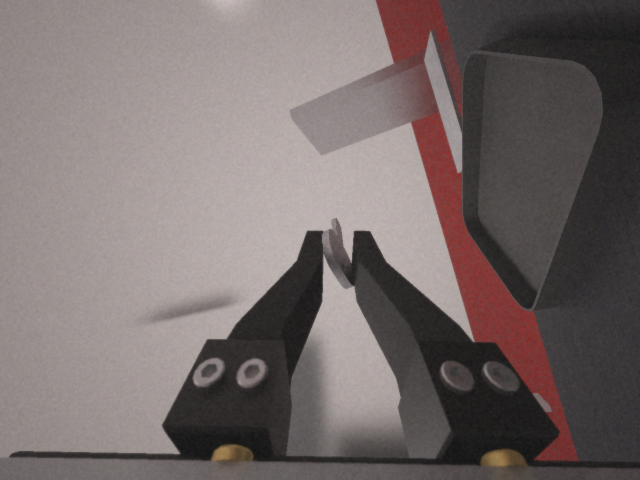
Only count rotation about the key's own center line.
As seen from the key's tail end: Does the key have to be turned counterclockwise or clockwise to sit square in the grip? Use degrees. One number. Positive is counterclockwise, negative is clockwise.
-29
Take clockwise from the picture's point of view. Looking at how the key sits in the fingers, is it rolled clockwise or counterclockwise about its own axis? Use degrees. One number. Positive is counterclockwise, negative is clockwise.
29
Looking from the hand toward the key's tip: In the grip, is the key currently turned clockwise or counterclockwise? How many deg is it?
29° counterclockwise
